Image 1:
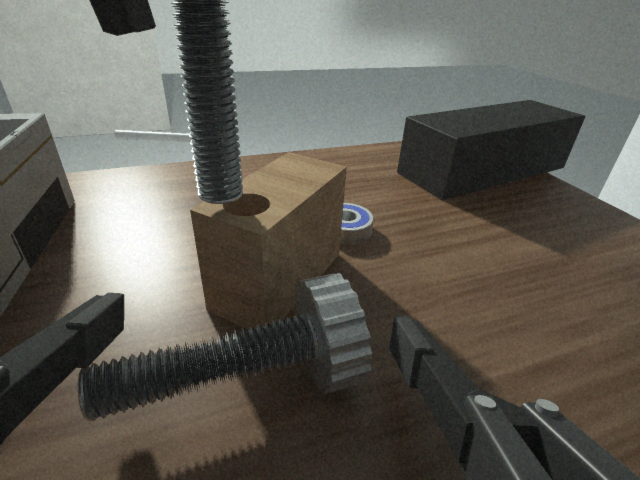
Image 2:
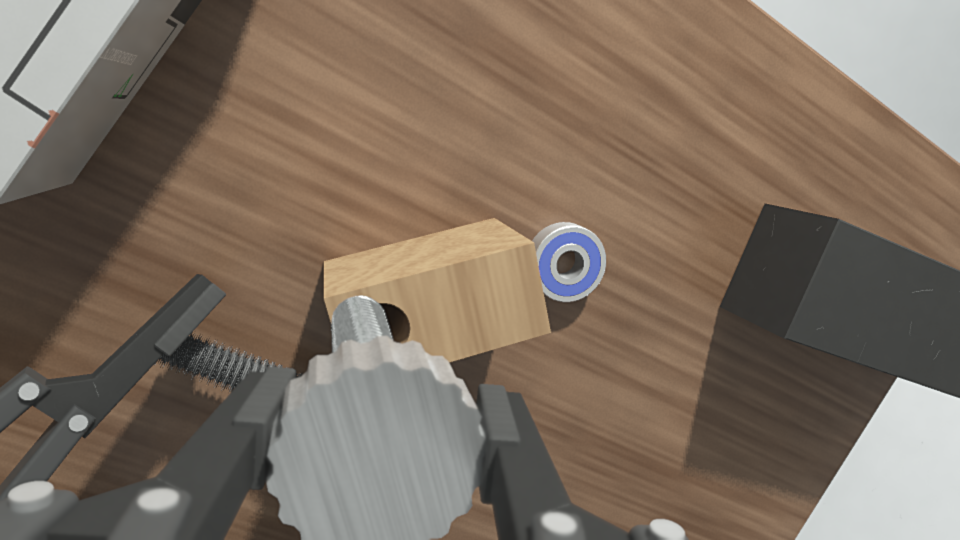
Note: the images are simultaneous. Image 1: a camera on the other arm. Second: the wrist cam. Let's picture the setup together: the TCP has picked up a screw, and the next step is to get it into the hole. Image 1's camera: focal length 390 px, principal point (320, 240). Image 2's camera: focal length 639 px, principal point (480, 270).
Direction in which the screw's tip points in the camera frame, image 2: [-0.23, -0.24, 0.94]
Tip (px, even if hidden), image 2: (358, 320)
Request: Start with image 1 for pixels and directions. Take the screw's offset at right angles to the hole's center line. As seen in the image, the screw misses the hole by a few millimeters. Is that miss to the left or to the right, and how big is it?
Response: To the left, 9 mm
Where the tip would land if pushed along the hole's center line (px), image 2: (357, 315)
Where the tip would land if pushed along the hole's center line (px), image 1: (222, 206)
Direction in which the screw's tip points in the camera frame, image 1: [-0.04, 0.83, 0.56]
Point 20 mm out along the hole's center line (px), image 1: (243, 152)
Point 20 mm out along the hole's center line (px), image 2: (388, 353)
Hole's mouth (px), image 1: (246, 204)
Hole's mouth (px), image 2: (382, 329)
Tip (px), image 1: (221, 194)
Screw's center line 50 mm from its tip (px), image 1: (203, 38)
